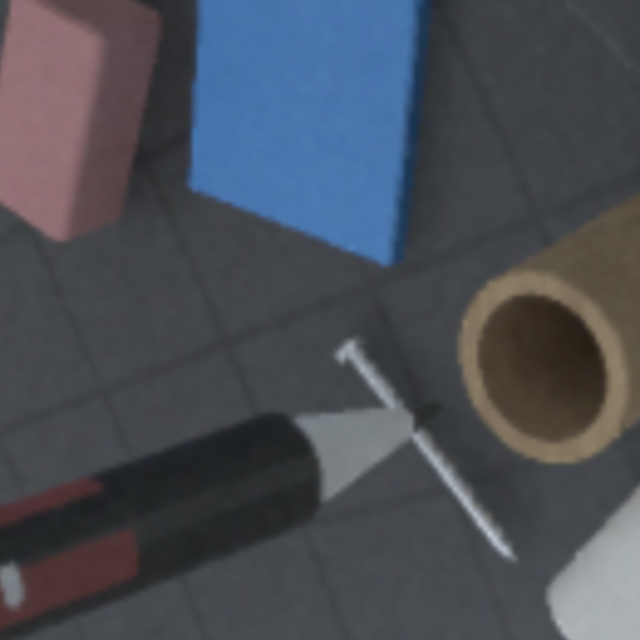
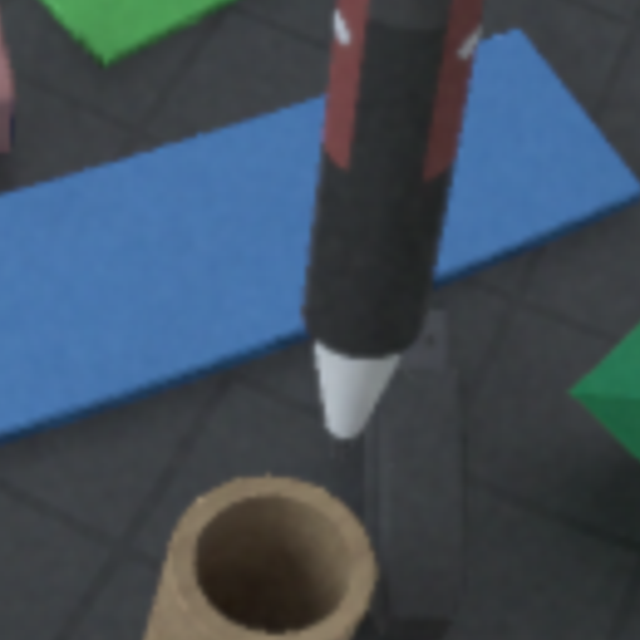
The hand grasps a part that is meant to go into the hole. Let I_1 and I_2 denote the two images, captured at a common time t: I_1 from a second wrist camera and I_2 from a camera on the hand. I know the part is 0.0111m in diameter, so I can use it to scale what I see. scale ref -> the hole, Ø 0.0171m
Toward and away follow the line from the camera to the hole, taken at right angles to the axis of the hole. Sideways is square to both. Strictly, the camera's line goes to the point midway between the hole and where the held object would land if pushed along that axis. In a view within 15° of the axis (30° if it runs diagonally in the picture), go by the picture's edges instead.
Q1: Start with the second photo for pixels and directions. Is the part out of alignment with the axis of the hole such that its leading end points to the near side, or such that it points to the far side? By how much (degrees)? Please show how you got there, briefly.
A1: If it were straight, the part would be seen about 29° from end-on
It's seen about 36° from end-on
Its tail end leans 36 - 29 = 7° to the far side, so its leading end points to the near side
So: Near side, 7 degrees
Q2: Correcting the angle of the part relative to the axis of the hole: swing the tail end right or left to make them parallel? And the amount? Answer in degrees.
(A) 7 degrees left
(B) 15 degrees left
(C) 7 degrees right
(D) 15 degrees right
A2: C
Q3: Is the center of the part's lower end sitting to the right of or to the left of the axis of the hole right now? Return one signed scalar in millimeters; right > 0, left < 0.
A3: 2.2
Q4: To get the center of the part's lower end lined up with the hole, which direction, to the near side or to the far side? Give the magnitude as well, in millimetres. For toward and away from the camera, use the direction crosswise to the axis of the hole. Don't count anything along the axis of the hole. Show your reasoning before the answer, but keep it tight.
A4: The second photo: leading end at (339, 457), hole at (273, 563)
The first photo: leading end at (438, 408), hole at (541, 368)
Let g be the gap along the axis, d the offset away from the second photo's camera, and s the offset to the right in the second photo
s ≈ 2.2 mm
In the second photo it looks 12.2 mm out along the axis: 0.42 g + 0.91 d - 0.01 s = 12.2
In the first photo it looks 11.0 mm out along the axis: 0.57 g - 0.1 d - 0.82 s = 11.0
Solving: g = 23.0 mm, d = 2.8 mm
So: Near side, 2.8 mm
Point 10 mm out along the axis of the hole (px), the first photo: (498, 398)
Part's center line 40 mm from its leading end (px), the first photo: (138, 524)
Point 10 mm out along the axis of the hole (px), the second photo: (287, 526)
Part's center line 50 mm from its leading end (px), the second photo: (398, 87)
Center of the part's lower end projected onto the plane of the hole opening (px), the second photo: (301, 549)
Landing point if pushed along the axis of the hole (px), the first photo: (544, 338)
